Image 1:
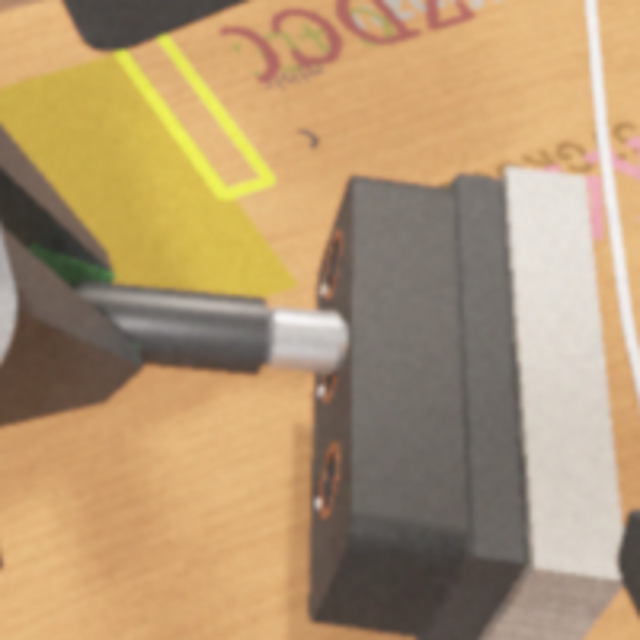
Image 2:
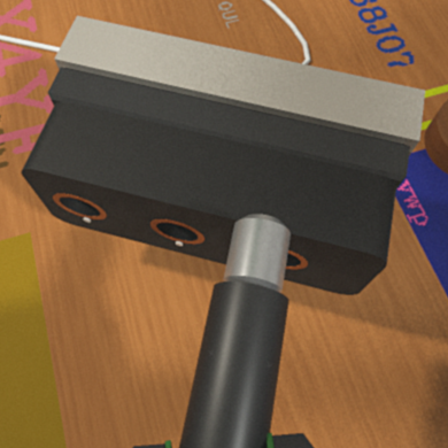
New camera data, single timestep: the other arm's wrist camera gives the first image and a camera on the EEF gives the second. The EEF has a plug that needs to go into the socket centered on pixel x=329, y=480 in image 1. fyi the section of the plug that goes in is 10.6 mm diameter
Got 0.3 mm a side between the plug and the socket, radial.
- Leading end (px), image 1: (342, 344)
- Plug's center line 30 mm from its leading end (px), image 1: (167, 328)
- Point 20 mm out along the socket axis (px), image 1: (222, 464)
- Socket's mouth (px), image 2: (278, 257)
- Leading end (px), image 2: (263, 222)
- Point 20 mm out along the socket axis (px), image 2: (261, 337)
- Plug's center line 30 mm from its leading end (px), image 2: (233, 389)
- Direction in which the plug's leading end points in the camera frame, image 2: [0.20, -0.88, 0.44]
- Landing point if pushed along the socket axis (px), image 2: (269, 197)
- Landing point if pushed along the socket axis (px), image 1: (373, 348)
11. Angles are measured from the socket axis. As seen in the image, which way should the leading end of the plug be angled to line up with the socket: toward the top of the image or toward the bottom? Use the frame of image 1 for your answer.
bottom
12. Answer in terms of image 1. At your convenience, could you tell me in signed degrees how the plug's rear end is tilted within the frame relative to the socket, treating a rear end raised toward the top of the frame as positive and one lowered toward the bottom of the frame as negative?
-3°
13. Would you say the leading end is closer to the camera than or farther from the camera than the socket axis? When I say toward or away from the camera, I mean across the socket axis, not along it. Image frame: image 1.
Closer
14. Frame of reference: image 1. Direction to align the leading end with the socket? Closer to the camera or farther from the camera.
Farther
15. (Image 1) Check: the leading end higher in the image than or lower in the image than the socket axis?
Higher
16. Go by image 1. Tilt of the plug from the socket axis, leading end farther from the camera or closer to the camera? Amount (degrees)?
Farther, 2°
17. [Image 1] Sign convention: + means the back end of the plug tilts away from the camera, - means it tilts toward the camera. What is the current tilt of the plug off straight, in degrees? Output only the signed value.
-2
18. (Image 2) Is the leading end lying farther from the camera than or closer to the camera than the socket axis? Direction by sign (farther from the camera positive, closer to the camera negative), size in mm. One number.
-33
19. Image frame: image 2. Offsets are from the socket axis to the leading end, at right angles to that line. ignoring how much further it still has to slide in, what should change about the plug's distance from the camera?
make it farther
